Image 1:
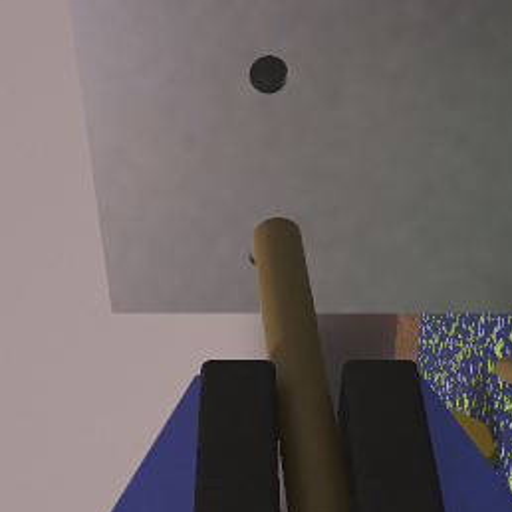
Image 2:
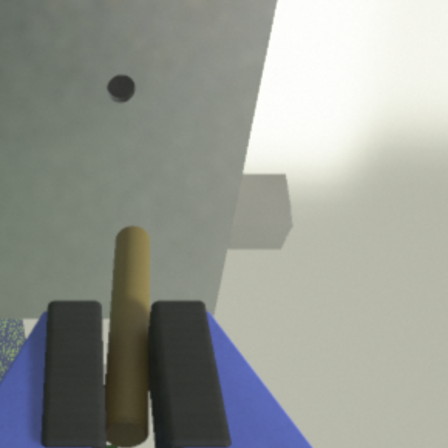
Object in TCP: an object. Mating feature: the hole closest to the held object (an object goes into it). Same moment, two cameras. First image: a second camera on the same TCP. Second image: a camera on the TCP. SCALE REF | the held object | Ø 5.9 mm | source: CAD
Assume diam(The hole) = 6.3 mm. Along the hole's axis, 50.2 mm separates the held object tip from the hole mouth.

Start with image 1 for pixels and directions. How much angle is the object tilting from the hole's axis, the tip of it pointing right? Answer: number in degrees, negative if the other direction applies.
-4
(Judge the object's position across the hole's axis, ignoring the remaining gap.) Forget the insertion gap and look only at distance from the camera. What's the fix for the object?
Move it away from the camera.
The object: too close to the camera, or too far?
Too close
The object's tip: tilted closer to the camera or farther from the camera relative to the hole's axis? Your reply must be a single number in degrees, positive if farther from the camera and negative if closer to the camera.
-4
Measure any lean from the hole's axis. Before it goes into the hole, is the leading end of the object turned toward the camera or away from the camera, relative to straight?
toward
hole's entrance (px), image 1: [268, 74]
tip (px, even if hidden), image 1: [276, 235]
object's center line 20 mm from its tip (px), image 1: [294, 352]
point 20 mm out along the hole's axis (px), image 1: [271, 136]
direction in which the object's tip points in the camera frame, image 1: [-0.08, -0.78, 0.62]
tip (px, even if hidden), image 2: [132, 239]
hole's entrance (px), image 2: [121, 88]
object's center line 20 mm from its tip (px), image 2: [129, 311]
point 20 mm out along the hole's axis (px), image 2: [125, 134]
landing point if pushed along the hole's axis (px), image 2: [120, 103]
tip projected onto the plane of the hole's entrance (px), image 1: [268, 54]
